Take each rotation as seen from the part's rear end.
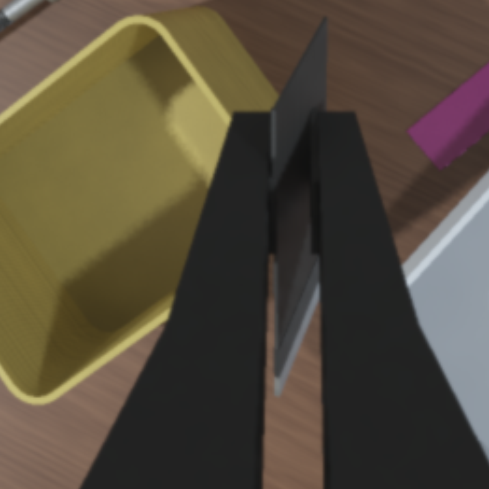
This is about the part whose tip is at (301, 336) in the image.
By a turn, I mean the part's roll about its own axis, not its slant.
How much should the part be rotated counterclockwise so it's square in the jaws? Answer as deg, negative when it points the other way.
17
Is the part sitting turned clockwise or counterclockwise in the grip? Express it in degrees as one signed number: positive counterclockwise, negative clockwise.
-17
